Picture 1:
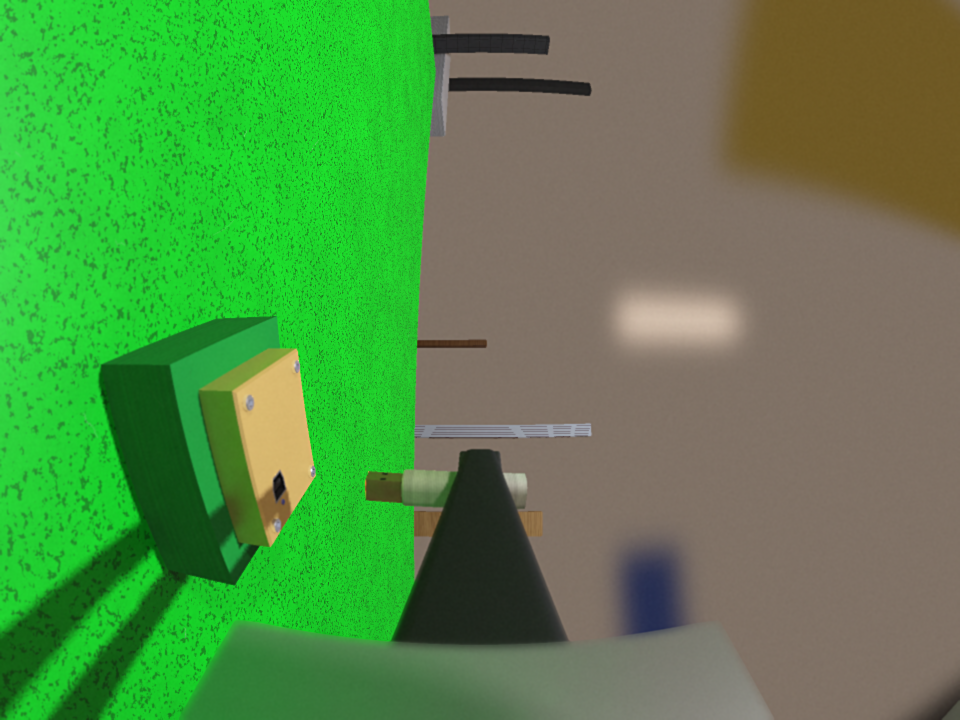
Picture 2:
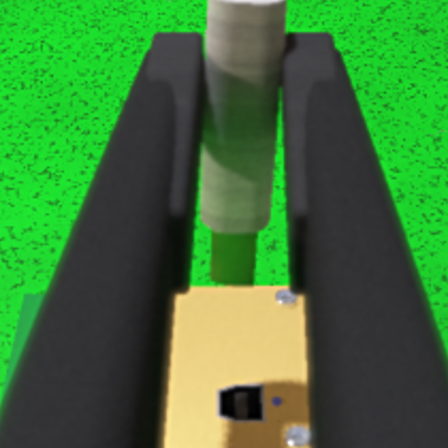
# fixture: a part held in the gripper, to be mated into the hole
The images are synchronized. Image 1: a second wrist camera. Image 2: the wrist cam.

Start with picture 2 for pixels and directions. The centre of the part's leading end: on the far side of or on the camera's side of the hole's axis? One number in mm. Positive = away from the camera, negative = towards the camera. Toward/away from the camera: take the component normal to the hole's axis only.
2.7

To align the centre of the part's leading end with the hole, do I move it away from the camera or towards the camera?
Towards

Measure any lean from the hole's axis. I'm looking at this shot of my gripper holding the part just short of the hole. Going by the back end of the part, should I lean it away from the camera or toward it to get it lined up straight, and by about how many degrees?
Toward the camera, 2°

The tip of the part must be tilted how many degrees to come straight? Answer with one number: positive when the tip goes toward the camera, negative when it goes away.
-2°

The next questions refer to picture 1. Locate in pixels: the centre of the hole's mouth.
(278, 485)

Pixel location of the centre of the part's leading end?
(367, 484)

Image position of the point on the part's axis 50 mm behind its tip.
(519, 491)

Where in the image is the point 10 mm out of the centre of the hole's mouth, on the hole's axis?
(304, 487)

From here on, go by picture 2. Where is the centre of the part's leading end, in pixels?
(232, 272)

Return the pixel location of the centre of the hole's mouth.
(240, 403)

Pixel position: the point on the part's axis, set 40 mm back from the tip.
(244, 60)

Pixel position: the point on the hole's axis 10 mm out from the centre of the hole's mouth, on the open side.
(240, 368)

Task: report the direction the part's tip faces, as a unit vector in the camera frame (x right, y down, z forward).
[-0.06, 0.90, 0.44]

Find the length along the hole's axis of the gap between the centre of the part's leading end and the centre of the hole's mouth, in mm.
31.5 mm

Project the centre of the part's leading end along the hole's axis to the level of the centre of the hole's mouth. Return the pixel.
(234, 392)

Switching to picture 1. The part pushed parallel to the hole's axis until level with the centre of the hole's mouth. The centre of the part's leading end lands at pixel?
(281, 478)
